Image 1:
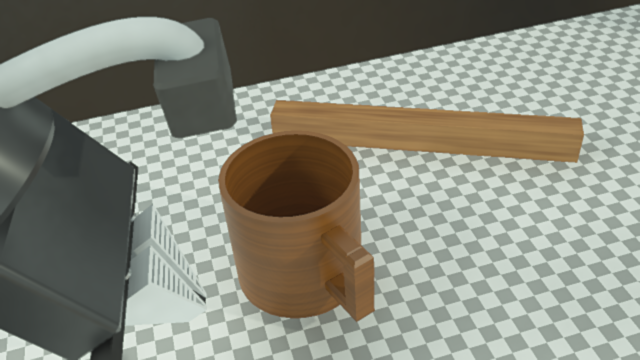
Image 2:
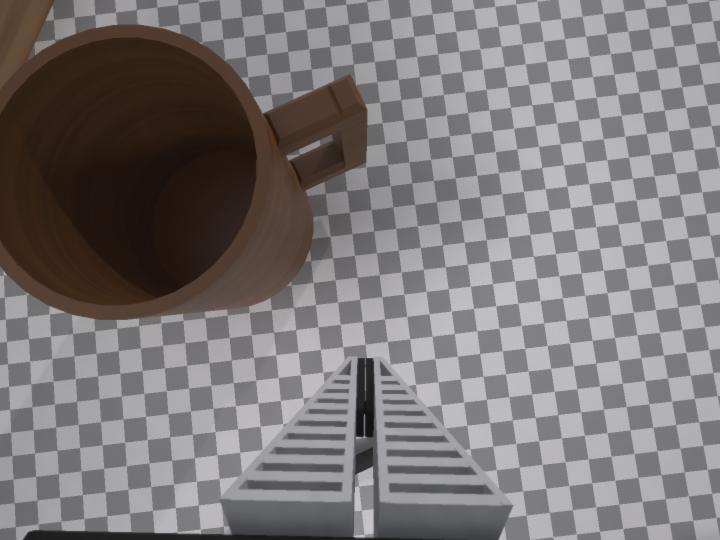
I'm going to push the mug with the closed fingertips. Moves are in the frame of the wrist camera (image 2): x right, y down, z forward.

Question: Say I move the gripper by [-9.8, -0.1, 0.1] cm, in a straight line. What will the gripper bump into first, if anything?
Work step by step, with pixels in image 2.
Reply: Path of the gripper's tip: [365, 371] to [40, 368]
Height above the table: 5.2 cm to 5.2 cm
Nothing is in the way.
Answer: Nothing
